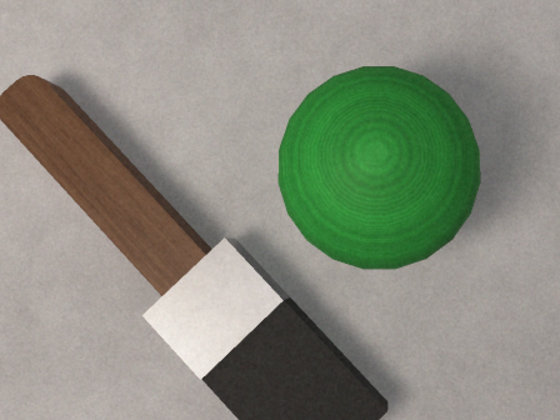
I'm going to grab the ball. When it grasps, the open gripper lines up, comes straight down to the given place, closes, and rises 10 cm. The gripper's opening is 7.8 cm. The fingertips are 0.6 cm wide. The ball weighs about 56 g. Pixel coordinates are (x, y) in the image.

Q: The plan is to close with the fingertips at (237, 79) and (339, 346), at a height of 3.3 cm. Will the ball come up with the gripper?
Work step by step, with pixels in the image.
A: Way in: clear.
The fingers overlap it by 0.9 cm from their tips.
They only catch its edge, so the first finger pushes it aside.
Answer: No.
